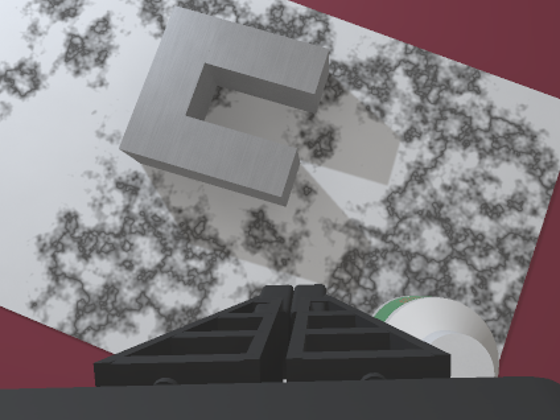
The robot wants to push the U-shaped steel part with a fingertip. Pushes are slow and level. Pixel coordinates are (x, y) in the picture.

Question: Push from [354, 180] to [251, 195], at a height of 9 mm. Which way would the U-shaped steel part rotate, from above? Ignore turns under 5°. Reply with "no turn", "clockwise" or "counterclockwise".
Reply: clockwise
